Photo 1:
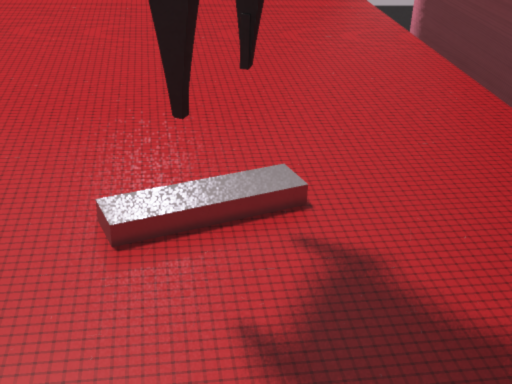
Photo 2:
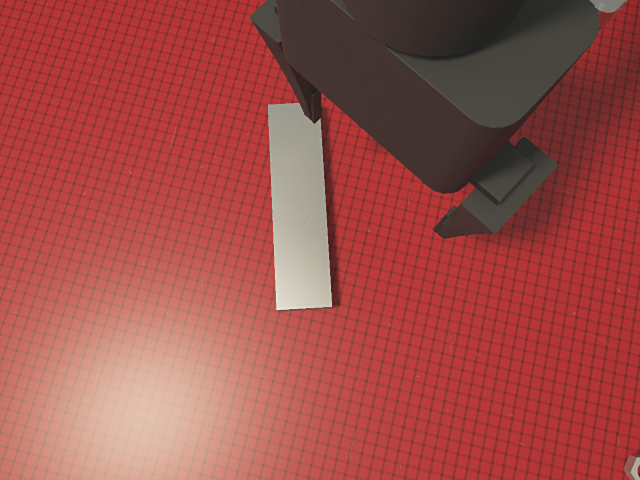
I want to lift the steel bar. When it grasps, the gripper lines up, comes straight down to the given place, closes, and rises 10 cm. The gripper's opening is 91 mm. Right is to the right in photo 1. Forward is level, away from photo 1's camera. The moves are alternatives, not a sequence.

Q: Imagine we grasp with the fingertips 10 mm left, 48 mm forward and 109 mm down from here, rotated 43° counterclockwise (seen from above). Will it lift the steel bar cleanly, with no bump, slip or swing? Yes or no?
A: Yes

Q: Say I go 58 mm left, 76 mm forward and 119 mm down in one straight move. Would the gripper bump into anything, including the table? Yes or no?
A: Yes

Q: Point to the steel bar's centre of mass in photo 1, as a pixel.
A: (205, 201)

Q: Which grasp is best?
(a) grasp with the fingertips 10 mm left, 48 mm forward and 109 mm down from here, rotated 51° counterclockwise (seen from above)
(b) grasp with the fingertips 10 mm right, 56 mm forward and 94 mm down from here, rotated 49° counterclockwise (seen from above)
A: (a)

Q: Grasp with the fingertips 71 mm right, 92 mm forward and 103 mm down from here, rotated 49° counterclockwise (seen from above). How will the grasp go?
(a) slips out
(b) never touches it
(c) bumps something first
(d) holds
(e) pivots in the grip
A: b

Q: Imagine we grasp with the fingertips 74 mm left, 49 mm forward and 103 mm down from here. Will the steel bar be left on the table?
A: Yes.

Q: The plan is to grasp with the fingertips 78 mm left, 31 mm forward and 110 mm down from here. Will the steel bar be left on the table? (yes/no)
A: yes

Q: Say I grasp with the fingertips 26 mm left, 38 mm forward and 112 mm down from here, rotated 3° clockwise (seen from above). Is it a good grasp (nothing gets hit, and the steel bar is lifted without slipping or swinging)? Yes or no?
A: No

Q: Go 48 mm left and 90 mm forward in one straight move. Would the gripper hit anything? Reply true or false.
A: false

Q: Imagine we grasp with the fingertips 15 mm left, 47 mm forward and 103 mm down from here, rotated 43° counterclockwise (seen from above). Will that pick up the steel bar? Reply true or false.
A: true
